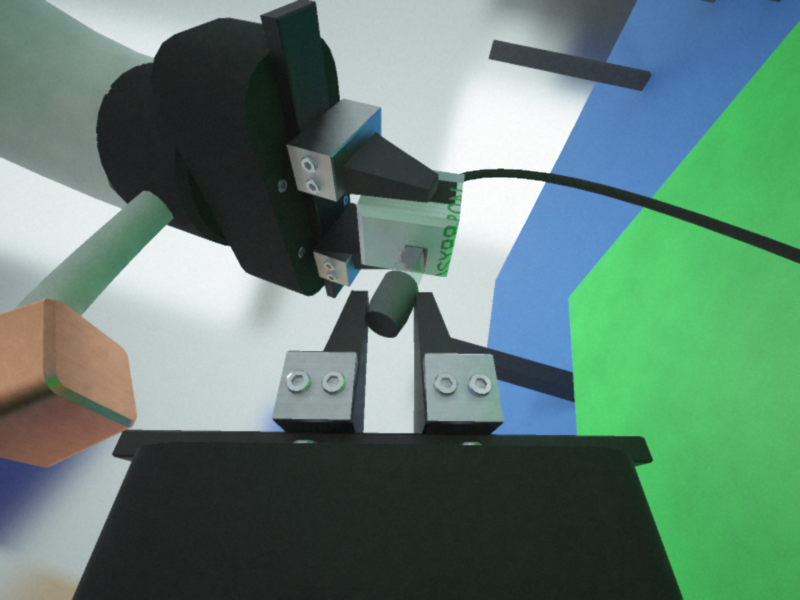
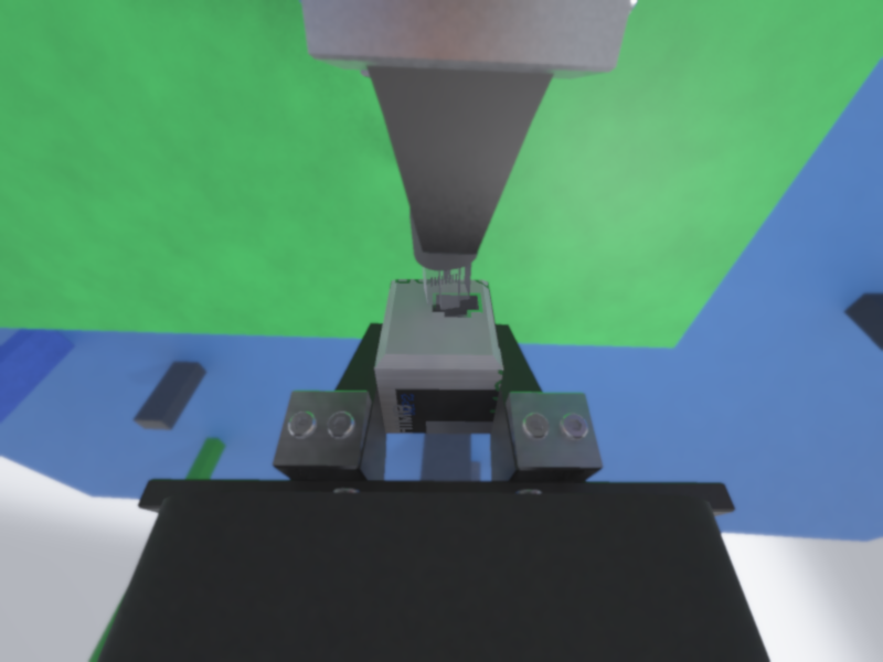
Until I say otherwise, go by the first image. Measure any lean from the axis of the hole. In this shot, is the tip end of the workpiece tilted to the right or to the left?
It's tilted to the right.

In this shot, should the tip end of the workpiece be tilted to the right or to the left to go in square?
It should be tilted to the left.

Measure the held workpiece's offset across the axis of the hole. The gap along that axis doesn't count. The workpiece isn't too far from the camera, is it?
No, it isn't.

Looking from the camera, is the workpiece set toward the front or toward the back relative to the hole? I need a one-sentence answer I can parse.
It is set toward the front.

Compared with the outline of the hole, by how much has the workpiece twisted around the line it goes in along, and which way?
Anticlockwise, 10.9°.
